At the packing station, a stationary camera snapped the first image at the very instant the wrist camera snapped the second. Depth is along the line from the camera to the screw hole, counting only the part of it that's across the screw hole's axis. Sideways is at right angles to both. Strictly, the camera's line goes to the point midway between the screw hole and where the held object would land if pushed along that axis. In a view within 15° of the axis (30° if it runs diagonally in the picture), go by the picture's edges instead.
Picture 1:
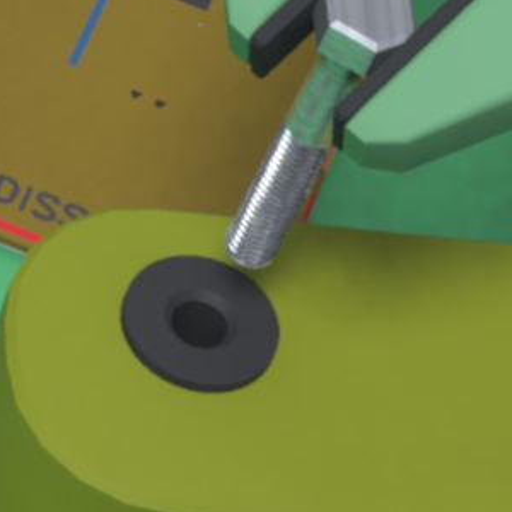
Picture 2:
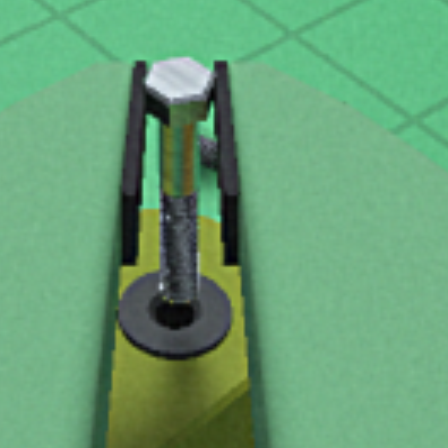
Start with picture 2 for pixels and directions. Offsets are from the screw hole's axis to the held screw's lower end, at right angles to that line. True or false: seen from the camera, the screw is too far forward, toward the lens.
True
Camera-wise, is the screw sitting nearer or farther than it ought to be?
nearer
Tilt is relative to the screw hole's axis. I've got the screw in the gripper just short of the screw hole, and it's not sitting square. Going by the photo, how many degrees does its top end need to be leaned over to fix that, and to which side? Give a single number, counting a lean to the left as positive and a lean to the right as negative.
-2.3°
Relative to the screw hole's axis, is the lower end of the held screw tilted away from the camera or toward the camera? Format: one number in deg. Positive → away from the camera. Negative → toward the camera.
1.1
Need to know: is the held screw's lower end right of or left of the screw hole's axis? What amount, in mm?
right, 0.3 mm
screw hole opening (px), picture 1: (201, 319)
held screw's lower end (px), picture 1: (248, 248)
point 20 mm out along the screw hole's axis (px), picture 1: (270, 156)
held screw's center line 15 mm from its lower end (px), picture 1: (311, 127)
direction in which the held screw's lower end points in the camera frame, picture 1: [-0.18, 0.62, 0.77]
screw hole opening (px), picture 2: (175, 309)
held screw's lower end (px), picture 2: (178, 289)
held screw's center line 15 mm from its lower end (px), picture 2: (178, 183)
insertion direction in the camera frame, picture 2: [-0.04, 0.82, 0.57]
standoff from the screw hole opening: 6.3 mm
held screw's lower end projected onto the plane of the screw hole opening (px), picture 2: (176, 332)
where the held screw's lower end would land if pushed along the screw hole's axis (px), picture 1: (227, 297)
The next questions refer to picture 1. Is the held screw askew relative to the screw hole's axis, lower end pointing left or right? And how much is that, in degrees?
left, 2.5 degrees
